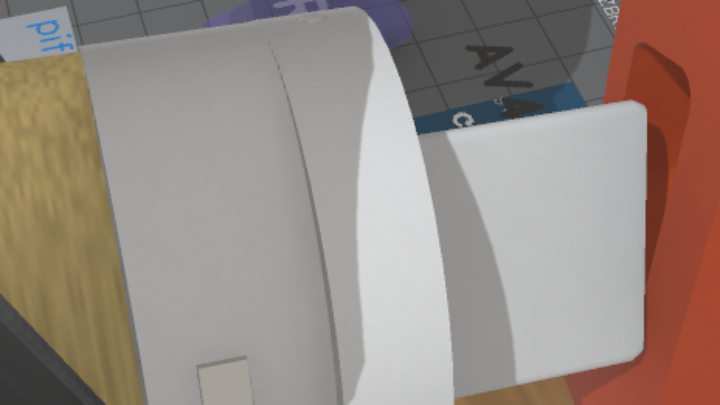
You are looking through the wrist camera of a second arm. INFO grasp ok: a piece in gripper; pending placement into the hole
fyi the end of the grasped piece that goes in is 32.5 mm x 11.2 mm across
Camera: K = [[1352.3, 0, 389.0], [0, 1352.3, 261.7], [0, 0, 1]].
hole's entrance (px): (642, 160)
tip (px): (625, 219)
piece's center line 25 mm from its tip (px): (422, 257)
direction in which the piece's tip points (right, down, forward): [0.96, -0.18, 0.23]
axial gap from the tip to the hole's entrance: 1 mm
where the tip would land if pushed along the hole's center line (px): (633, 217)
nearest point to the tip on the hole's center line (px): (633, 162)

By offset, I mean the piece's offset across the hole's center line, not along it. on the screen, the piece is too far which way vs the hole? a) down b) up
a

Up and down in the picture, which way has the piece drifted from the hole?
Down

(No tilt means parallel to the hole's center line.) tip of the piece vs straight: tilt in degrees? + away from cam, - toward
+4.6°

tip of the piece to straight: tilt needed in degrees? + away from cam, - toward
-4.6°

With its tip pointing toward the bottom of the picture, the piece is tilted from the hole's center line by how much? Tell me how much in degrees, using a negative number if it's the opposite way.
0.3

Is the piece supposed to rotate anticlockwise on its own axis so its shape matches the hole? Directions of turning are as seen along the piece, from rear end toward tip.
no

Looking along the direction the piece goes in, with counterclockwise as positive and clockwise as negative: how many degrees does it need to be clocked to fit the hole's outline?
-26.3°

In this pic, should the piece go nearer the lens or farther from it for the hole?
Nearer

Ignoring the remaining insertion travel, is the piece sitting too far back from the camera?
Yes.
